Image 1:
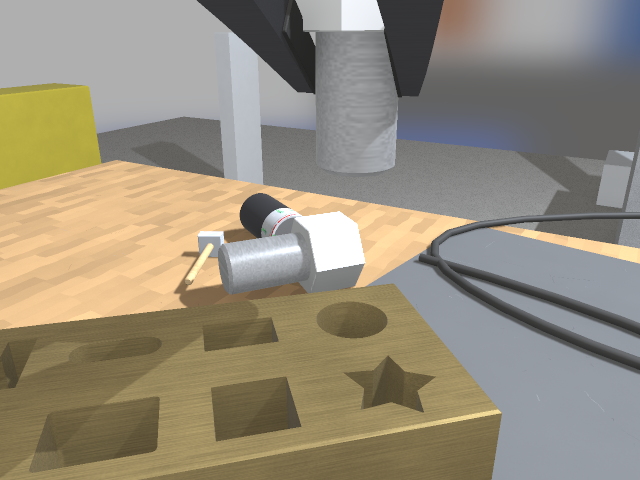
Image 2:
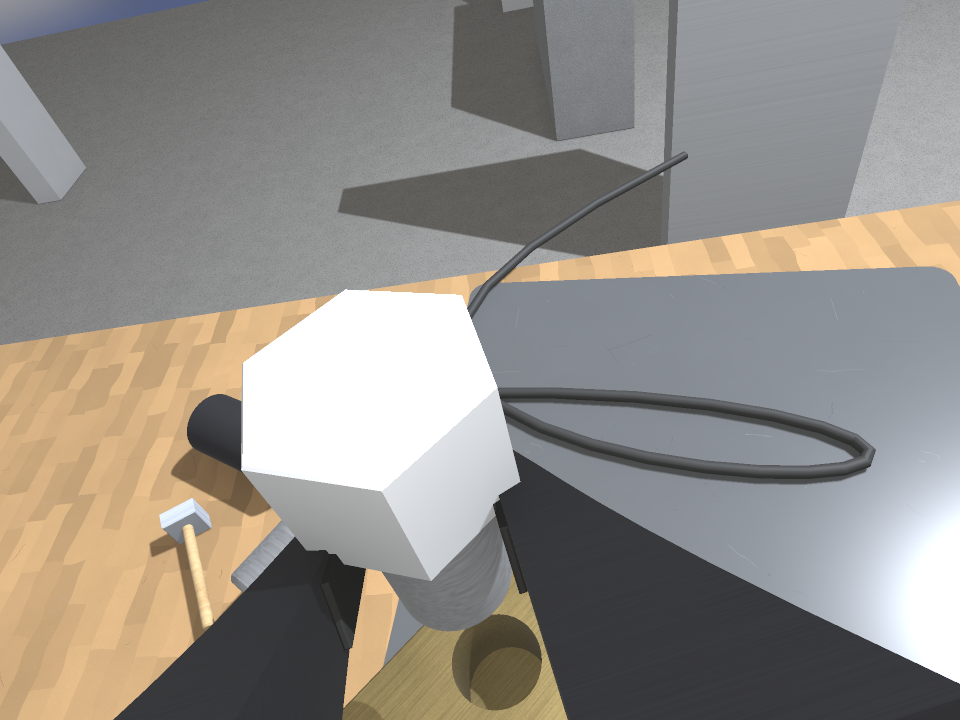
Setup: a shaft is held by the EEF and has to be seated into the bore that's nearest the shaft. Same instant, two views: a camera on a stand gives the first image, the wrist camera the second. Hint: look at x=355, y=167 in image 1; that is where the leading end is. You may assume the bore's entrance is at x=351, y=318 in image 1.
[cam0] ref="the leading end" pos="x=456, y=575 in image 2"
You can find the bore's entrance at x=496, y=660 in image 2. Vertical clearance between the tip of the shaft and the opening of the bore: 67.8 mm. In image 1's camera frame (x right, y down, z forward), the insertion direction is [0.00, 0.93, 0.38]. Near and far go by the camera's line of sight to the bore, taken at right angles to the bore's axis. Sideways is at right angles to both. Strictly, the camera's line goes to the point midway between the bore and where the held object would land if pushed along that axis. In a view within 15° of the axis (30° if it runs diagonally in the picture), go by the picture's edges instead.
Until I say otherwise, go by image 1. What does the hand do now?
It's lined up and straight, so slide it straight in.
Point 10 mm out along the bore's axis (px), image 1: x=352, y=298
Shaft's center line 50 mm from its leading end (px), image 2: x=407, y=473
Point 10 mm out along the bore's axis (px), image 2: x=491, y=649
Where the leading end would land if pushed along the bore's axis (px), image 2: x=496, y=660
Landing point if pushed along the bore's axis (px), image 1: x=351, y=318
